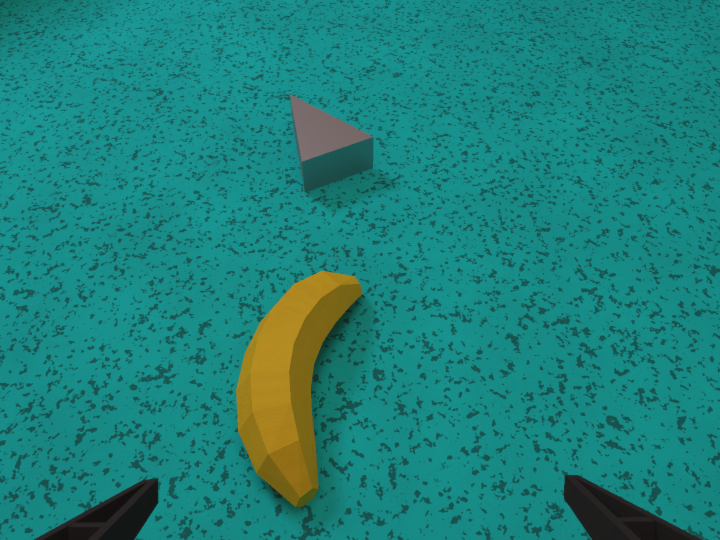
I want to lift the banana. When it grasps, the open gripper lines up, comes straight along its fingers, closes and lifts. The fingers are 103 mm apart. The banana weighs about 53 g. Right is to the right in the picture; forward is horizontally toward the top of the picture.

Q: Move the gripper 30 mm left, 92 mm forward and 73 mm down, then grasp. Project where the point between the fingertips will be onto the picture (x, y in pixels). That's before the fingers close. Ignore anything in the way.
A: [294, 349]

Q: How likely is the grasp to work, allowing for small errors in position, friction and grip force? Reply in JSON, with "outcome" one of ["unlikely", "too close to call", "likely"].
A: {"outcome": "likely"}
